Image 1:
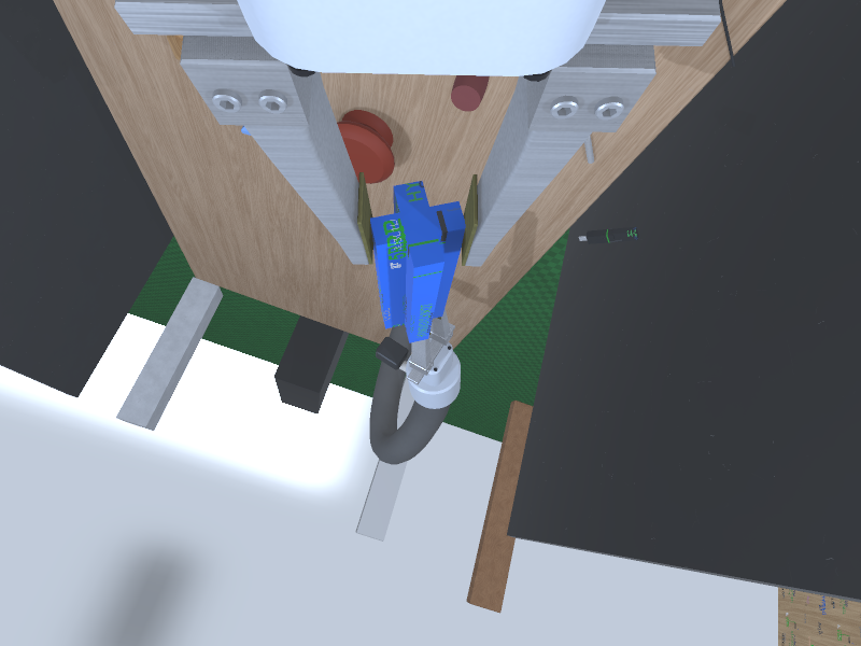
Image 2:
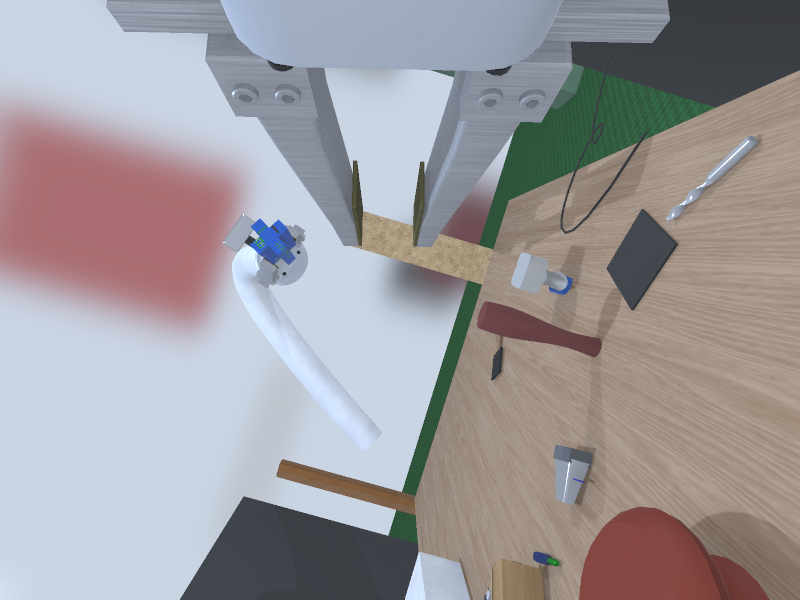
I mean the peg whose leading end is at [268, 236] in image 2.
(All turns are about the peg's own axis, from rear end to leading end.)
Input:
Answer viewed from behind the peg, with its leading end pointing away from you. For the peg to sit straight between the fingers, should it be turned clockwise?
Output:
Yes
